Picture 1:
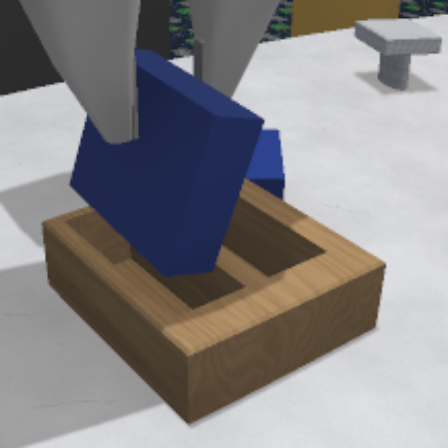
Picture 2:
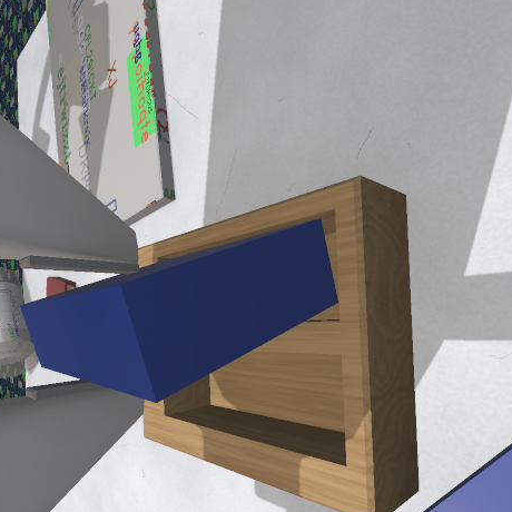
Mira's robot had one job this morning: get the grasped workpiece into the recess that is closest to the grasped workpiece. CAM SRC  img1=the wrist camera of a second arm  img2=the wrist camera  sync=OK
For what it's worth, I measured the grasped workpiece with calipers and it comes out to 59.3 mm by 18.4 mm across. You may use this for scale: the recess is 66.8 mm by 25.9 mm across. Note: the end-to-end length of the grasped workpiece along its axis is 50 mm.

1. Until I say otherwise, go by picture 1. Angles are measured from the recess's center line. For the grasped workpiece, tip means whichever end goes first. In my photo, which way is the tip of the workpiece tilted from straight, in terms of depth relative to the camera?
Toward the camera
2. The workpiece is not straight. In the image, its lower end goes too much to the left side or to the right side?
left
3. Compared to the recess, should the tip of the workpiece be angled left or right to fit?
Right.
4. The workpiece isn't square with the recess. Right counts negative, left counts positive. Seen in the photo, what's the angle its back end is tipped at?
-17°
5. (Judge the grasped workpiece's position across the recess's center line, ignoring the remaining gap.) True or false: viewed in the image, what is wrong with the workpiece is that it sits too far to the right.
False
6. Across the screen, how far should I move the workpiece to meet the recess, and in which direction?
4 mm to the right
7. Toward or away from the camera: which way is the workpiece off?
Away from the camera
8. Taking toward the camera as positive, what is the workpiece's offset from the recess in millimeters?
-5 mm
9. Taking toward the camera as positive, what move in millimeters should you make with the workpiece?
5 mm
